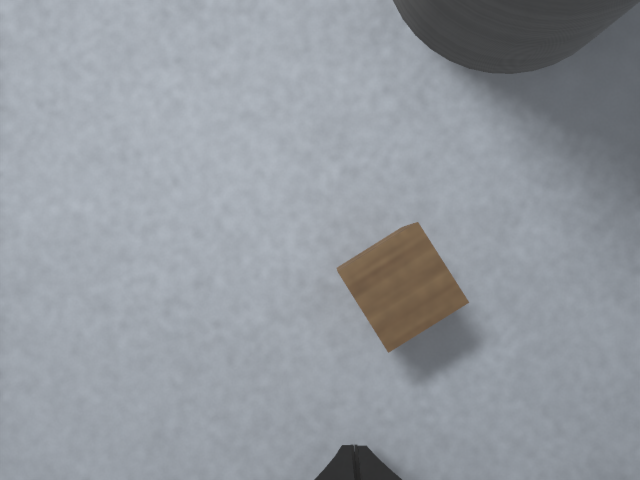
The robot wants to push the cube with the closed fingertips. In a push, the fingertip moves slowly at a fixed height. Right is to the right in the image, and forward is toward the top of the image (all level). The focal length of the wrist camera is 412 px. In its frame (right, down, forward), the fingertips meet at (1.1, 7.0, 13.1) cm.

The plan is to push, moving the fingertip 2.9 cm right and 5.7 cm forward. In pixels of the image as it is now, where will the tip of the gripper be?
(446, 277)

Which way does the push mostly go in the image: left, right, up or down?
up

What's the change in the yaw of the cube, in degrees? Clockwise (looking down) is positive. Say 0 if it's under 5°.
-36
